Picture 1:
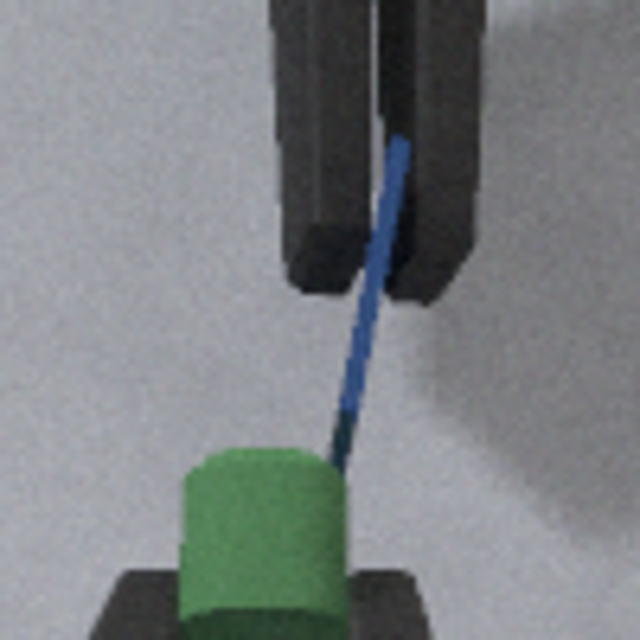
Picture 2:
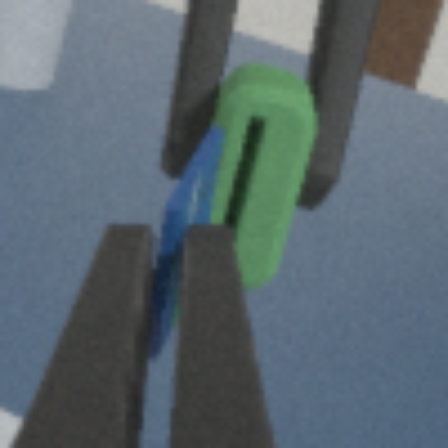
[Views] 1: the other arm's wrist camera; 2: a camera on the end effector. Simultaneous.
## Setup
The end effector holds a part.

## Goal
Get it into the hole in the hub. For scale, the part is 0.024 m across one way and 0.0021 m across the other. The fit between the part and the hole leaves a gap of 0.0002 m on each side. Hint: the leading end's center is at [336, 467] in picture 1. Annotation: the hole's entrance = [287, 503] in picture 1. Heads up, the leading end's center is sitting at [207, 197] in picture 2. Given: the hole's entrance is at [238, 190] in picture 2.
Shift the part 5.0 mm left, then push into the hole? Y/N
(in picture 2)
No. That move goes the wrong way. Swing the part's back end 11.2° right and 3.9° toward the camera, pivoting on its leading end. Turn it 4.4° clockwise, as seen from its back end. Shift the part 5.0 mm right. Then guide it straight in.
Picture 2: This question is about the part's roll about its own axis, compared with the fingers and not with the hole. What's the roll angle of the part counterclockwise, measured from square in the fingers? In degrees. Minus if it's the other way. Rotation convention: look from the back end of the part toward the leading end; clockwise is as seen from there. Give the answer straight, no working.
-7.9
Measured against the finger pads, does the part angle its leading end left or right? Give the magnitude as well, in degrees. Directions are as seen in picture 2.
Right, 11.1°
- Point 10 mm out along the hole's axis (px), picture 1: [287, 409]
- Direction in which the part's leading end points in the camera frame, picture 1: [-0.17, 0.91, -0.37]
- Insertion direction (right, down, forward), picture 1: [0.00, 0.96, -0.27]
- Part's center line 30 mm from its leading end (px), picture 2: [163, 280]
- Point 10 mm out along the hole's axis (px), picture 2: [239, 211]
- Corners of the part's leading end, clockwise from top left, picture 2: [212, 125], [225, 128], [202, 266], [189, 263]
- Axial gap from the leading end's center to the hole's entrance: 4.1 mm
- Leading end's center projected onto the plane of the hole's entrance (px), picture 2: [207, 189]
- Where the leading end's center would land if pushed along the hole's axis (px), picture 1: [336, 506]
